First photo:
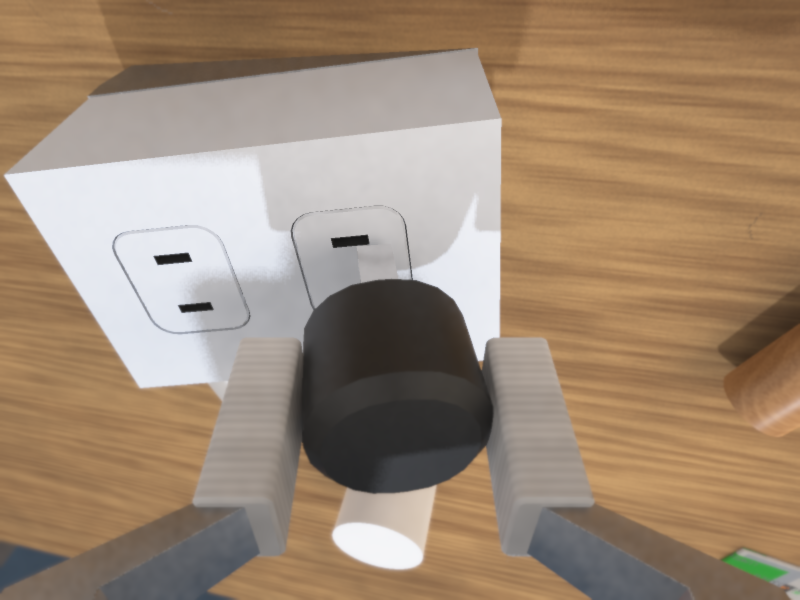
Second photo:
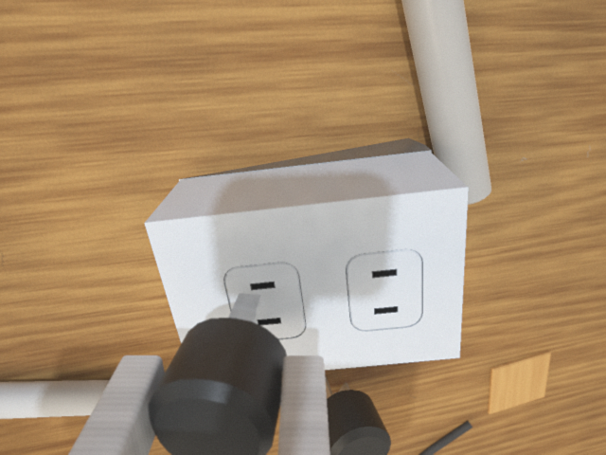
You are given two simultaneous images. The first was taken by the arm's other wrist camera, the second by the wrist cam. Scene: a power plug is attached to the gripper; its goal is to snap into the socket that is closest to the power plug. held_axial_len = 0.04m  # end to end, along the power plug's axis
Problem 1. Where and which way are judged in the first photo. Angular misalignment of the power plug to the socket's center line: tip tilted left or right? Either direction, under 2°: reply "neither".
left

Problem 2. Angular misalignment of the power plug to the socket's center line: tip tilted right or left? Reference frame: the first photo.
left
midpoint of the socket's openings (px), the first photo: [355, 267]
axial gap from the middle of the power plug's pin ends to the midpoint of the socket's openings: 0.3 cm
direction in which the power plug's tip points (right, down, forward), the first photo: [-0.12, -0.63, 0.77]

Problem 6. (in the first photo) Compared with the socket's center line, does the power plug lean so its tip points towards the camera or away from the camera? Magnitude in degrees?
away, 2°

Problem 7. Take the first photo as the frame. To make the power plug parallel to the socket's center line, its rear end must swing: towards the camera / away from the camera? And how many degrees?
away, 2°
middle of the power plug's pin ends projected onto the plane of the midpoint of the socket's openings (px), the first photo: [375, 264]
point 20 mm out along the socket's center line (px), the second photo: [259, 351]
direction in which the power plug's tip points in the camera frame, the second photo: [0.12, -0.44, 0.89]
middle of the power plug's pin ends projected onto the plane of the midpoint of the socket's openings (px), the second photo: [253, 306]

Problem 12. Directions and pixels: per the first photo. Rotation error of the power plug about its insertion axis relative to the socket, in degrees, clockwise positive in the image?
+7
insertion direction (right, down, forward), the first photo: [0.00, -0.65, 0.76]
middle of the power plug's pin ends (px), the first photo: [374, 274]

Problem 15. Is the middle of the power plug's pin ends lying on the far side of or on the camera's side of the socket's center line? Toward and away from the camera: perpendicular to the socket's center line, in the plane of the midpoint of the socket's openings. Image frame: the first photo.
camera's side
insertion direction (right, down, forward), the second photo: [0.00, -0.42, 0.91]
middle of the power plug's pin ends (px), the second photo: [251, 313]
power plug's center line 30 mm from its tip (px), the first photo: [393, 395]

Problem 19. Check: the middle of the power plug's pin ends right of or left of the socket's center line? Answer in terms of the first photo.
right
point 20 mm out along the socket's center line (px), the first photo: [349, 340]
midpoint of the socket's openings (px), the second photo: [266, 304]

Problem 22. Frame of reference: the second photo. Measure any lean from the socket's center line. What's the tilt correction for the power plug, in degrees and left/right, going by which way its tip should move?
7° left

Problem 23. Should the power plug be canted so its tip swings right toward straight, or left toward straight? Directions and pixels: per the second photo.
Left
